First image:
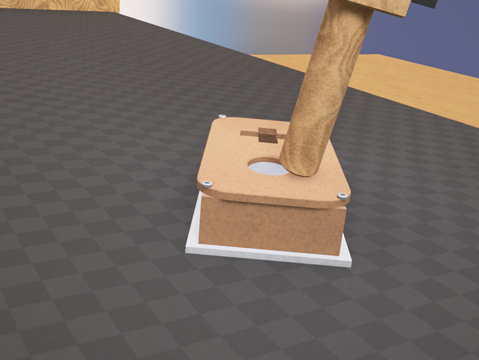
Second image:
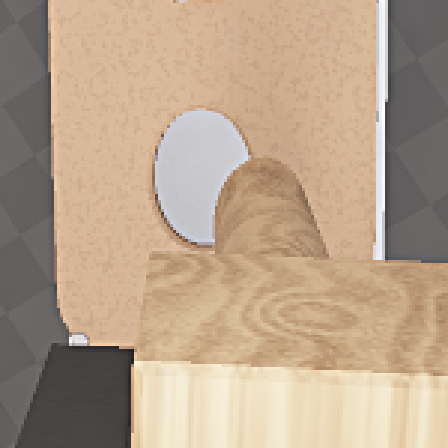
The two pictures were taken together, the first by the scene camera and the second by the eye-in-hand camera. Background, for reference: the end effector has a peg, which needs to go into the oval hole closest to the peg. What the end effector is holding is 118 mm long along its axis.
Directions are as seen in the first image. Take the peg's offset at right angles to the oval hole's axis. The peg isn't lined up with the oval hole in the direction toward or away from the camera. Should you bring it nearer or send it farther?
Farther
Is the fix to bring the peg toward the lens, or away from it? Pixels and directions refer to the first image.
Away from the lens, 7.2 mm.
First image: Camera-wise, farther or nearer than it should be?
Nearer
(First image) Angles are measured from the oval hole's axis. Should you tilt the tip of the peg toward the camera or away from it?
toward
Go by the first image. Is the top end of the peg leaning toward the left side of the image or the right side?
Right side
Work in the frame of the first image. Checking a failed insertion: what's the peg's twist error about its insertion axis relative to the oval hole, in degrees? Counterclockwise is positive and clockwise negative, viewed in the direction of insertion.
-3.0°
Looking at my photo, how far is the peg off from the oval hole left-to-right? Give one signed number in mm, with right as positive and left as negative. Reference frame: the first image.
+14.1 mm
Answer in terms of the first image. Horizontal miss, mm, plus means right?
14.1 mm
